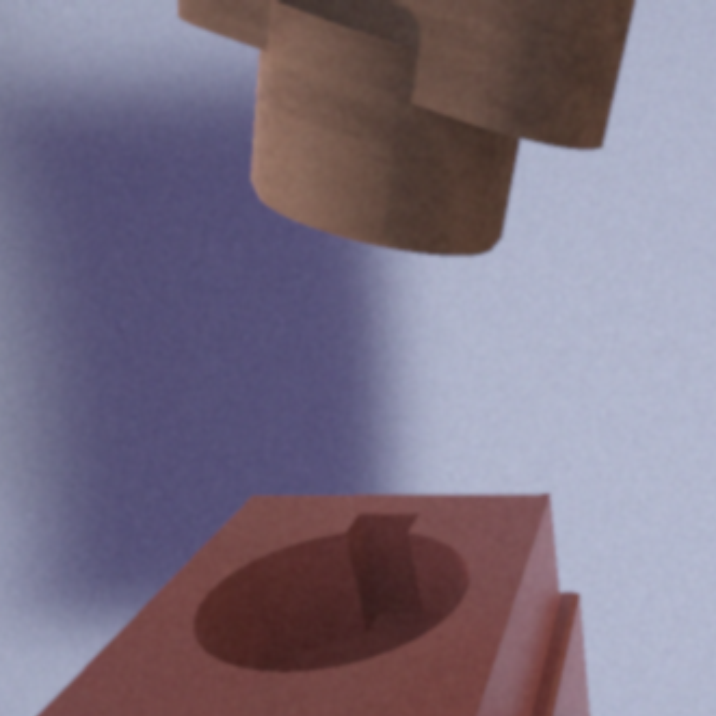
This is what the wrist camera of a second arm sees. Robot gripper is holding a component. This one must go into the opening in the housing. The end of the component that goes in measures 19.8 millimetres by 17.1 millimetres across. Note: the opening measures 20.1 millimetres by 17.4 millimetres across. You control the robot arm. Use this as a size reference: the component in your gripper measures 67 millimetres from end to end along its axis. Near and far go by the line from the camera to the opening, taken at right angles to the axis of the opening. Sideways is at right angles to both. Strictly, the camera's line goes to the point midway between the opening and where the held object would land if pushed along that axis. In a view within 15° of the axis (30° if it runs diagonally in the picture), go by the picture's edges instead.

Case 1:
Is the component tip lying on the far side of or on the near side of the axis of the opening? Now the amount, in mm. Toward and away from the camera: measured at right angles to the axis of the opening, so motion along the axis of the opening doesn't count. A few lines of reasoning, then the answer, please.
Tip at x=381, y=217, opening at x=337, y=592
Gap along the axis ≈ 21.4 mm
Pushed straight in, it lands at x=425, y=483
Its miss has a component of 91.2 px to the far side
Scale that way ≈ 6.01 px/mm
Offset = 91.2 / 6.01 = 15.2 mm
So: far side, 15.2 mm
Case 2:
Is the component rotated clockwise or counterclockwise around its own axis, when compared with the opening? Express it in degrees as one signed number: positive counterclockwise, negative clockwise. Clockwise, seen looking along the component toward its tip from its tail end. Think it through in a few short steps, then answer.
Across its tip, its midline runs from x=283, y=181 to x=482, y=253
Matched to the opening, that would run from x=268, y=183 to x=491, y=249
So it's rolled about 14° clockwise
So: -14
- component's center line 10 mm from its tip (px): x=400, y=70
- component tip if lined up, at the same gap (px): x=263, y=270
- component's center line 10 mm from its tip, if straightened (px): x=356, y=63
